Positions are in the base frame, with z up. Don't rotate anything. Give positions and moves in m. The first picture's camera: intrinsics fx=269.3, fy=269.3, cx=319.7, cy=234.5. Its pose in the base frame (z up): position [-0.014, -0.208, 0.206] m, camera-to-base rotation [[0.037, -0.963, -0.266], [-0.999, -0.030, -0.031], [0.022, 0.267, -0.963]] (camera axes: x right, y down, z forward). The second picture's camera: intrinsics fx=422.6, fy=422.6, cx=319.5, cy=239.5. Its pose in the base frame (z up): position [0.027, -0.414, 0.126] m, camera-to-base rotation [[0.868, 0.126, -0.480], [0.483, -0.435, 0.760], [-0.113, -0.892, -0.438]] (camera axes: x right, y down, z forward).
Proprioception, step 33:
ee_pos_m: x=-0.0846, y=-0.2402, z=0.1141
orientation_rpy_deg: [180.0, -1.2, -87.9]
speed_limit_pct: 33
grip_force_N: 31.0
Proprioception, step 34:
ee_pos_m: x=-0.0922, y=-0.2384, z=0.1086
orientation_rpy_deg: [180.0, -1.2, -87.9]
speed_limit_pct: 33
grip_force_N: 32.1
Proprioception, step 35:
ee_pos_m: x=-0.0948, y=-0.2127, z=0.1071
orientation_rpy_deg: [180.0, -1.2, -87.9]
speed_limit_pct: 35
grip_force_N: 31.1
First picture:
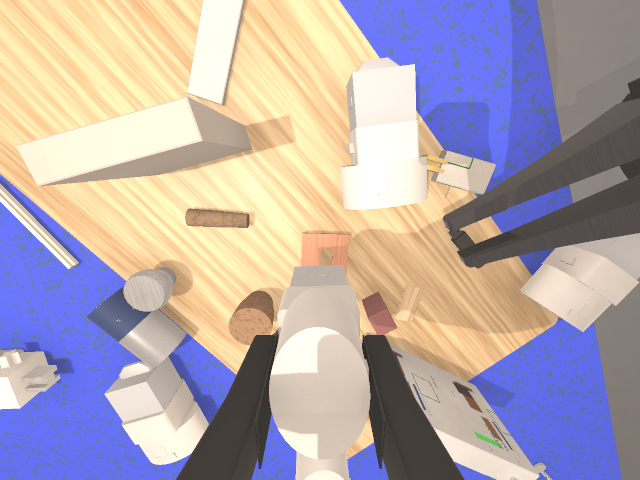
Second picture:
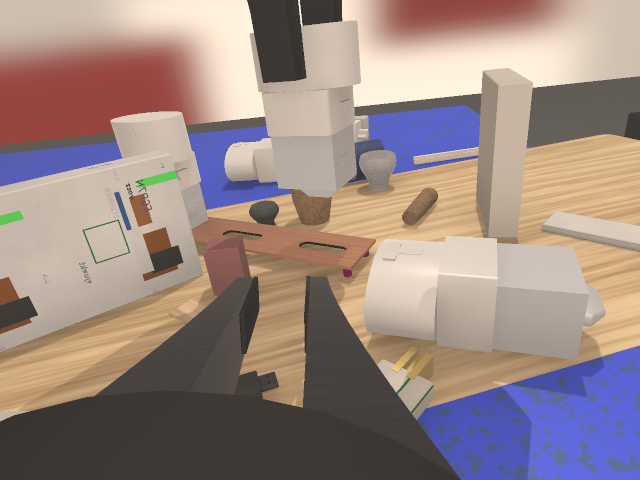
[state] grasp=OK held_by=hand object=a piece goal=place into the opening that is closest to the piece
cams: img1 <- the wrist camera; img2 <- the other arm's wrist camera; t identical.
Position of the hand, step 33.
x=-0.0846, y=-0.2402, z=0.1141
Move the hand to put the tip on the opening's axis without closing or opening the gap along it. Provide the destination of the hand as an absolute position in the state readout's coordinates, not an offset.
x=-0.0945, y=-0.2179, z=0.1071
